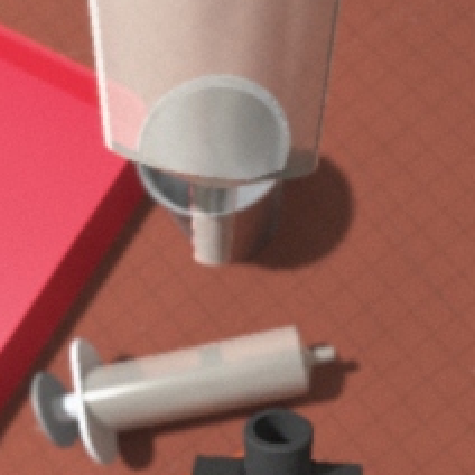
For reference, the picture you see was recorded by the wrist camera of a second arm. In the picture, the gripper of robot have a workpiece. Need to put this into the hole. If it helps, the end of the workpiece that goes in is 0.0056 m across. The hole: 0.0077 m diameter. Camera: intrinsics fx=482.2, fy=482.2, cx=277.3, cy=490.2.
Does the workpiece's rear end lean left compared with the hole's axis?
no
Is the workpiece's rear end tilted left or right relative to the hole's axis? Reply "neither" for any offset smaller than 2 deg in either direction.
right
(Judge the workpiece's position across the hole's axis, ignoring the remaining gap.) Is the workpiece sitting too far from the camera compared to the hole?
Yes
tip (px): (212, 258)
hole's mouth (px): (278, 427)
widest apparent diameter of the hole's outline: 51 px
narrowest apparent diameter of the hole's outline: 31 px
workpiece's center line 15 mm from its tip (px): (215, 114)
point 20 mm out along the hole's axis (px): (281, 294)
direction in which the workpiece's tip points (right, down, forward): [-0.11, 0.70, 0.70]
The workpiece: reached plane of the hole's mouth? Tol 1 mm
no
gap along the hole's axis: 21.5 mm
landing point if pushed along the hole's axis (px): (223, 399)
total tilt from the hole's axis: 6 deg
